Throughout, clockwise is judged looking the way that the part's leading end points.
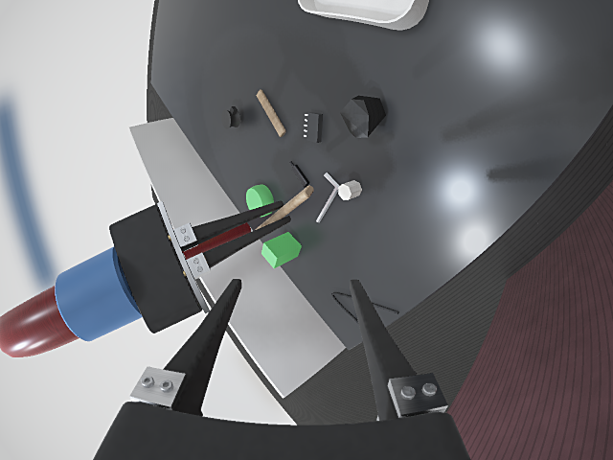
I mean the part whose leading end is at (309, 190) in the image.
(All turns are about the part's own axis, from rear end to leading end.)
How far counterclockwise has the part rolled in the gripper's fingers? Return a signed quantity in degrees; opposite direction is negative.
-24.3
